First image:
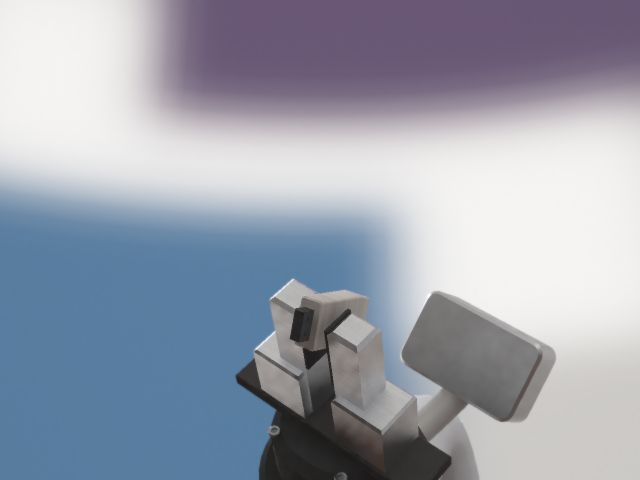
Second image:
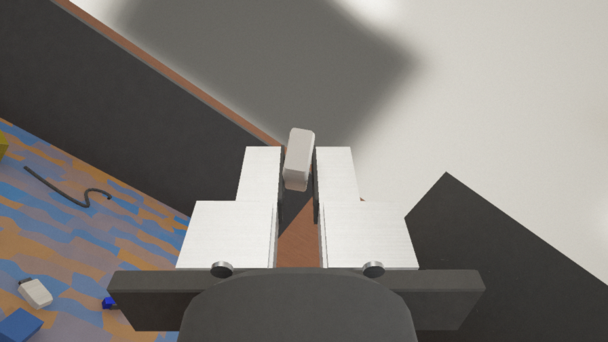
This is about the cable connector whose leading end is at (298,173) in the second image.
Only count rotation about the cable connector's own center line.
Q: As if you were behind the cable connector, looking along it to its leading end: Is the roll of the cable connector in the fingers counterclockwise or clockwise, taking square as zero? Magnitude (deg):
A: clockwise, 10°

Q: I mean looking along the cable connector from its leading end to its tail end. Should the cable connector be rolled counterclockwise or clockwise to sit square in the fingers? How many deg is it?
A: clockwise, 10°
